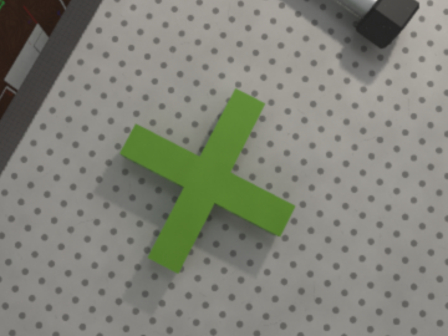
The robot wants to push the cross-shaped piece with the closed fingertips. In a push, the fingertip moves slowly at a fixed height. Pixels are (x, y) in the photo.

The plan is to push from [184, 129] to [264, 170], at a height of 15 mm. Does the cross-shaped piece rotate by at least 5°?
Yes
